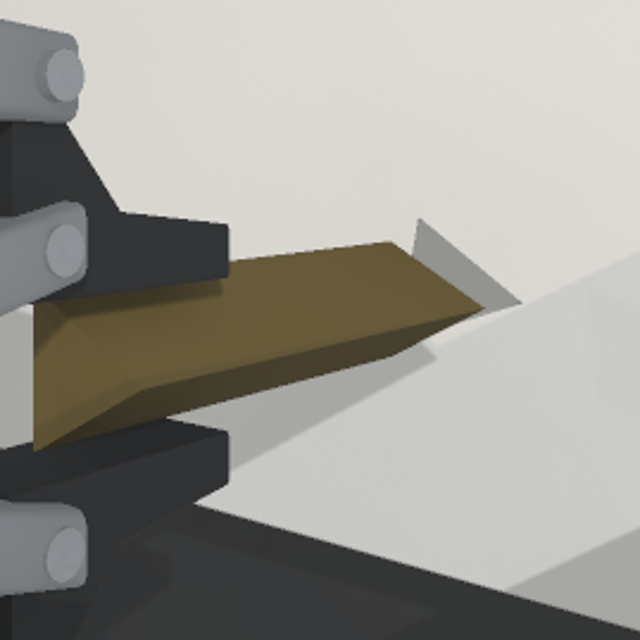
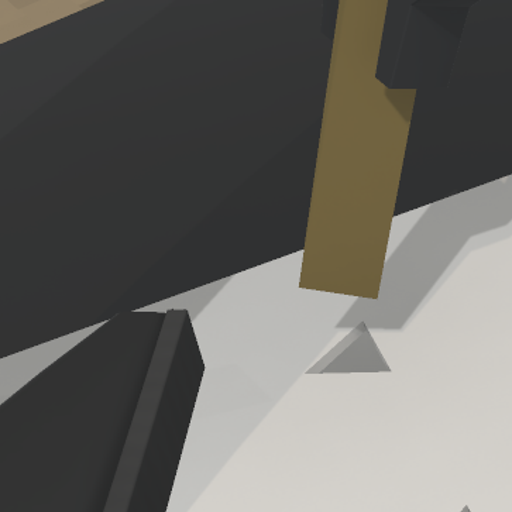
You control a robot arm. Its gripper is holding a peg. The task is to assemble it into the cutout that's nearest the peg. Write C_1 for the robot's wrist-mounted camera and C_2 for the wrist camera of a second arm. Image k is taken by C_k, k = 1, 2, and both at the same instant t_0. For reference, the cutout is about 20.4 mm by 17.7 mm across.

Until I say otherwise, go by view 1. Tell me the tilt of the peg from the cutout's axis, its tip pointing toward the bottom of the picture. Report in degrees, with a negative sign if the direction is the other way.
3
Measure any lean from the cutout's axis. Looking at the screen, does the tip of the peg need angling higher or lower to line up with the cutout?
Higher
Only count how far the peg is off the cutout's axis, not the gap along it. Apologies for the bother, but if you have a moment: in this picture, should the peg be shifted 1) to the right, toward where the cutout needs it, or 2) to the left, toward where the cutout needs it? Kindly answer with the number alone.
1
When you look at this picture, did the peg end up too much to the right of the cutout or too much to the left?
left
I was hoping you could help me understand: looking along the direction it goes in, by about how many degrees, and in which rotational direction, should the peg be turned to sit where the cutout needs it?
11° clockwise
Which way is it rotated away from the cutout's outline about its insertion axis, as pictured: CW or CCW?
CCW
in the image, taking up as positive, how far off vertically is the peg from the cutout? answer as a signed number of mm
+1.6 mm
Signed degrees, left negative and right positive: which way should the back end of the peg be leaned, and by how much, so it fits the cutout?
+23°
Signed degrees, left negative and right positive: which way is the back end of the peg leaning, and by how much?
-23°
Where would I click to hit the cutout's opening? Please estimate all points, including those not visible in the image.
(445, 287)
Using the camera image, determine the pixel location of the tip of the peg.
(421, 302)
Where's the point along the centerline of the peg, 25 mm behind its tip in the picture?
(322, 322)
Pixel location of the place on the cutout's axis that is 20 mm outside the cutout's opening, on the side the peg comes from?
(433, 311)
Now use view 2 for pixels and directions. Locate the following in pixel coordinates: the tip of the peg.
(339, 282)
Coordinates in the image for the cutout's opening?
(352, 354)
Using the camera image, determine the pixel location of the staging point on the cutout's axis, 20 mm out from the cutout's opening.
(331, 287)
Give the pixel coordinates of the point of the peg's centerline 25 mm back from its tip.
(356, 177)
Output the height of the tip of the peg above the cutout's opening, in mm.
21.7
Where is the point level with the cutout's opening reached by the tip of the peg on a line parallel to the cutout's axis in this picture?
(361, 355)
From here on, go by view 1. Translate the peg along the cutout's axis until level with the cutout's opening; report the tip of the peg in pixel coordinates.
(435, 276)
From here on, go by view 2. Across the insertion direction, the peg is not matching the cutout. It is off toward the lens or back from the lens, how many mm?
Toward the lens, 1.2 mm.
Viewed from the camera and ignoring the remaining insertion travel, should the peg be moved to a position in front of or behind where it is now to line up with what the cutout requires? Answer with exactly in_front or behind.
behind
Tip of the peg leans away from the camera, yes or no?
No
